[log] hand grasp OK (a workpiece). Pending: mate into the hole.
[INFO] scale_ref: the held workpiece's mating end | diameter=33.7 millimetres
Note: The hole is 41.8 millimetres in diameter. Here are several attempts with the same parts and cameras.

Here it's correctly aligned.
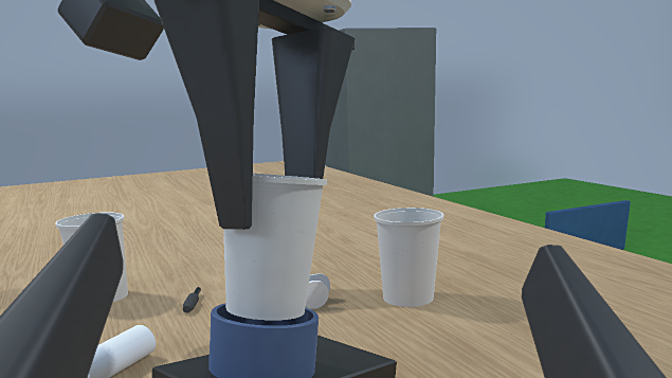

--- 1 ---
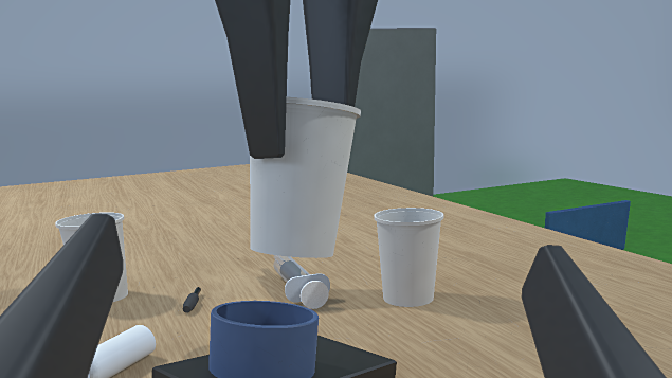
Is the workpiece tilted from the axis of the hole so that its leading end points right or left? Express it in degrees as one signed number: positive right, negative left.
-1
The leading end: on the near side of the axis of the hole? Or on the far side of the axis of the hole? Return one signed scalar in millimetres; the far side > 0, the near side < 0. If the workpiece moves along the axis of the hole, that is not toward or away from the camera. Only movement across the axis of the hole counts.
-11
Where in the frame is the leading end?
(292, 251)
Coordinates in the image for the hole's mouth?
(265, 312)
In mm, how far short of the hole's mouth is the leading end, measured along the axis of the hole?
29 mm

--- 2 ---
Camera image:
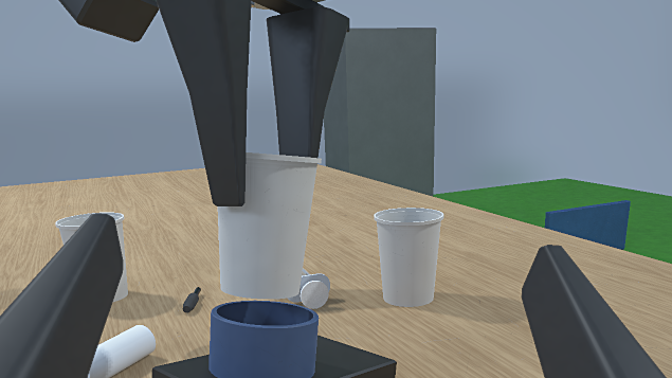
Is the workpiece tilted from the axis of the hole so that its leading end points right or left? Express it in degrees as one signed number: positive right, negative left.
0
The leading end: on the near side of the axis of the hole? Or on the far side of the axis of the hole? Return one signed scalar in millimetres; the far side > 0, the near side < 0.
1
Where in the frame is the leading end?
(260, 290)
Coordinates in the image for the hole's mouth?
(265, 312)
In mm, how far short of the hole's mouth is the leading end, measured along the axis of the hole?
10 mm

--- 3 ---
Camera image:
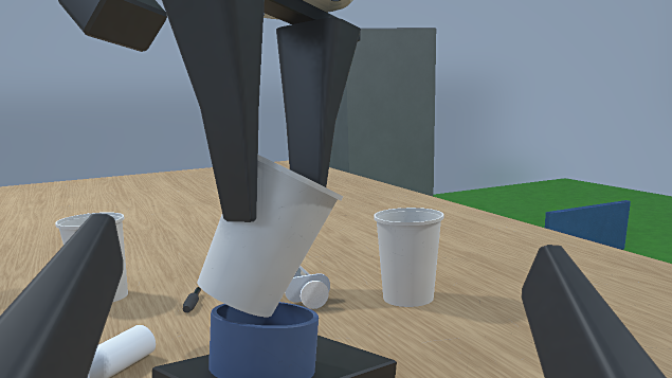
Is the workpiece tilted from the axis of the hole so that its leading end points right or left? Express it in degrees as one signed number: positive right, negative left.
-21
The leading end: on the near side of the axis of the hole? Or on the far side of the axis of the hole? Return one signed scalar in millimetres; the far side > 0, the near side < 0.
-6
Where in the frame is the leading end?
(235, 298)
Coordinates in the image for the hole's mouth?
(265, 312)
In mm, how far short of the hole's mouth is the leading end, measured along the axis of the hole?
7 mm

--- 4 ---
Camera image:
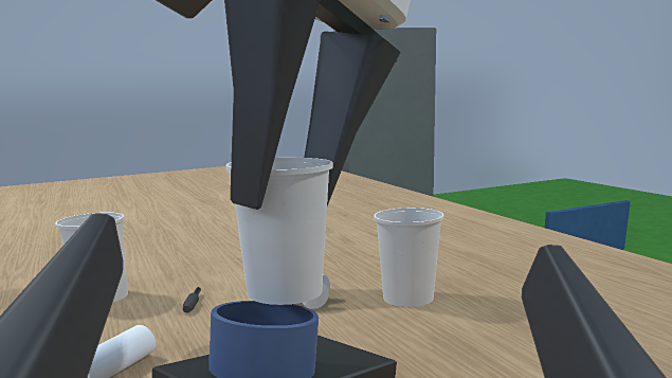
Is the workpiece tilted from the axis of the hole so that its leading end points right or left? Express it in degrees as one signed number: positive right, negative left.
6
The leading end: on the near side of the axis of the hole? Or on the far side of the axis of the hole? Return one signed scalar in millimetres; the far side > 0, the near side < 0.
12
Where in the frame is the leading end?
(284, 291)
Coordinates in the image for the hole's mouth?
(265, 312)
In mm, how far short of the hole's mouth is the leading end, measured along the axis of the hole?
7 mm

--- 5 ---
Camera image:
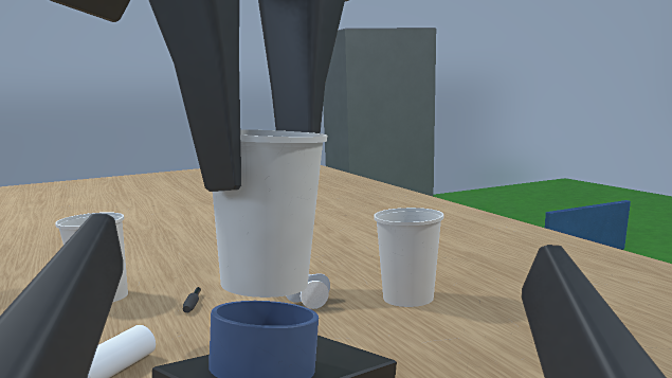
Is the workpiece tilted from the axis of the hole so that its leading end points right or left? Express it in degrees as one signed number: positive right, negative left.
3
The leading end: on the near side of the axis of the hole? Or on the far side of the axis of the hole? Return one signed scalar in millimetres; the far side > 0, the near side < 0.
-22
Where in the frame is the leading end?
(264, 283)
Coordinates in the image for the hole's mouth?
(265, 312)
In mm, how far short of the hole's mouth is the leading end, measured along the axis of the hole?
17 mm

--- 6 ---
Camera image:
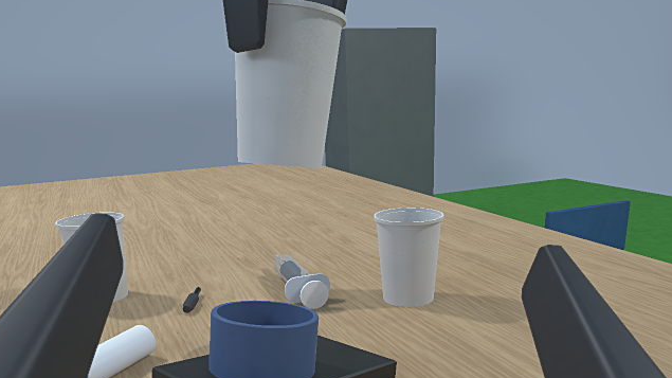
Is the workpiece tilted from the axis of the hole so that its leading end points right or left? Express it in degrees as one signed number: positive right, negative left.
0
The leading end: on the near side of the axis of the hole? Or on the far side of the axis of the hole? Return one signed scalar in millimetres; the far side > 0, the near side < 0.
-4
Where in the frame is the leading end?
(279, 165)
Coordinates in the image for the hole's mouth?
(265, 312)
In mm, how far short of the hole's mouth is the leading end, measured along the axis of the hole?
63 mm

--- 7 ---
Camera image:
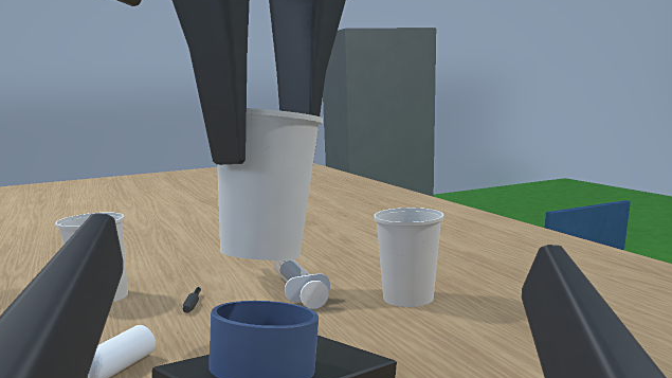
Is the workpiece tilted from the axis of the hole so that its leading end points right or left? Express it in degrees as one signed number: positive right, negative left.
0
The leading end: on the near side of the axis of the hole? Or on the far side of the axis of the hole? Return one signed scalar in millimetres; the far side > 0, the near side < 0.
1
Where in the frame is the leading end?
(260, 253)
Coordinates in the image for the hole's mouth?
(265, 312)
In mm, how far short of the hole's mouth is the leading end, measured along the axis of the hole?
26 mm
